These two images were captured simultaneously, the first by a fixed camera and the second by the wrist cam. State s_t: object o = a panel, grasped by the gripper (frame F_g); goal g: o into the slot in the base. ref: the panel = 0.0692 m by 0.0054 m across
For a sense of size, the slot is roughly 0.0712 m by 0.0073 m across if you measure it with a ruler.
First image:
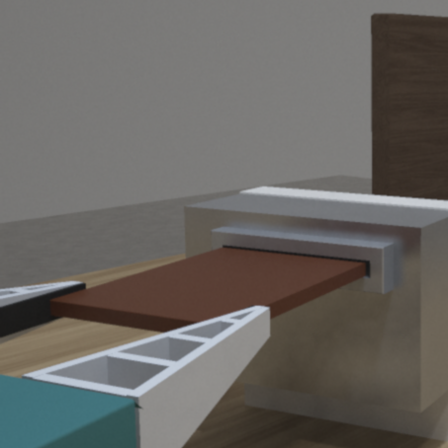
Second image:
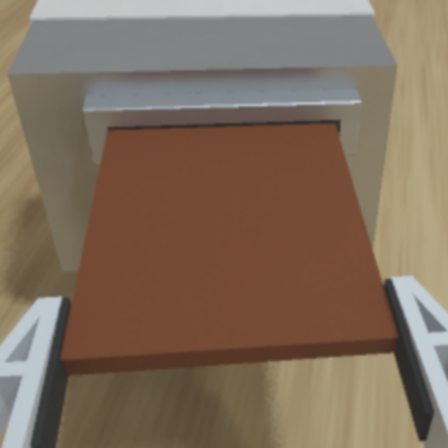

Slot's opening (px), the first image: (293, 261)
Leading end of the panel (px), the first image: (291, 261)
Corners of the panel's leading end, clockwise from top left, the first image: (222, 247), (365, 263), (365, 276), (222, 259)
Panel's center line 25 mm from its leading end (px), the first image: (254, 275)
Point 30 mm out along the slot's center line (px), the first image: (248, 277)
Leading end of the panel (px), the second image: (223, 134)
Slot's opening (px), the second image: (226, 133)
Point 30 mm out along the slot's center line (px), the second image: (230, 190)
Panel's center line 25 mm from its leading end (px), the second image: (226, 180)
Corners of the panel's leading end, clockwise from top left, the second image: (107, 130), (335, 123), (334, 138), (109, 145)
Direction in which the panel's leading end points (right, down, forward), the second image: [-0.12, -0.66, 0.74]
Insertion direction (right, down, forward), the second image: [-0.12, -0.66, 0.74]
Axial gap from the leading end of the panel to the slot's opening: 0.0003 m
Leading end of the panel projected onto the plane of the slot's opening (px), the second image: (223, 133)
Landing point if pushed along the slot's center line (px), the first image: (292, 261)

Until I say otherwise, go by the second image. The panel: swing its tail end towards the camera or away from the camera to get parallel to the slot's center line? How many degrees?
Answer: 0 degrees

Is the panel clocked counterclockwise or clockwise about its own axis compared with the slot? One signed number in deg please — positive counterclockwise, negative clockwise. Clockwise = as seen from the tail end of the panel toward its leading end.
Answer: 0

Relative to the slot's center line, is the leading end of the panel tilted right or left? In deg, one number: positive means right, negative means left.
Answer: 0

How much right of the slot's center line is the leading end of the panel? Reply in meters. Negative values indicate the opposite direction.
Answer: -0.0009

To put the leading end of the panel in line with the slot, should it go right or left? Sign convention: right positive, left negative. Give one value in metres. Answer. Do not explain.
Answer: +0.0009
